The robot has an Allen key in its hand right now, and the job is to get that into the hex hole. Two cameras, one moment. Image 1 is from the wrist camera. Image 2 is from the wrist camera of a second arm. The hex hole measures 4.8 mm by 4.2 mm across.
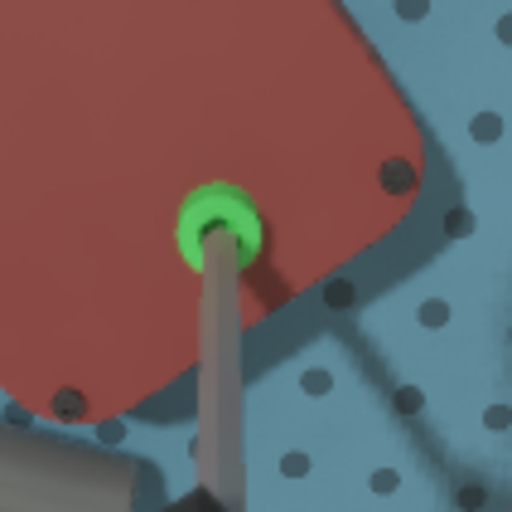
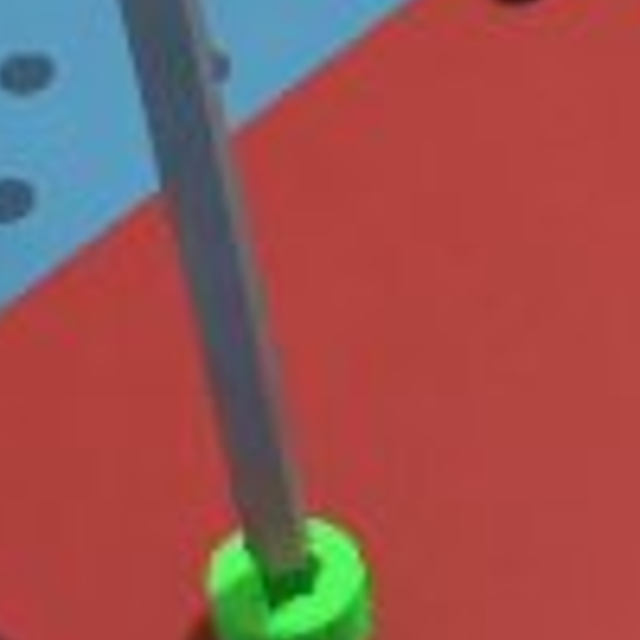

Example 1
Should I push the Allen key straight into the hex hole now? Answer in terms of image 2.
Yes. It's lined up and straight, so guide it straight in.
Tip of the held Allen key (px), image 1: (220, 243)
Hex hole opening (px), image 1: (219, 237)
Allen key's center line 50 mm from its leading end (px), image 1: (221, 472)
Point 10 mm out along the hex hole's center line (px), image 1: (218, 270)
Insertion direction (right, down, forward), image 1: [0.03, -0.50, 0.87]
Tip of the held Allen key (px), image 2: (280, 551)
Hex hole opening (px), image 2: (282, 572)
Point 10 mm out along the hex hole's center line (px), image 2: (260, 466)
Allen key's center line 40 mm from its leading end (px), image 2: (176, 79)
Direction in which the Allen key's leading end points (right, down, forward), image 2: [0.02, 0.60, 0.80]
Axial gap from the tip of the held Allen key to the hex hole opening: 2.3 mm
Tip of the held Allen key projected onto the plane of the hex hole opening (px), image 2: (285, 574)
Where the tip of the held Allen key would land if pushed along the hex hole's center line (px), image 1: (221, 236)
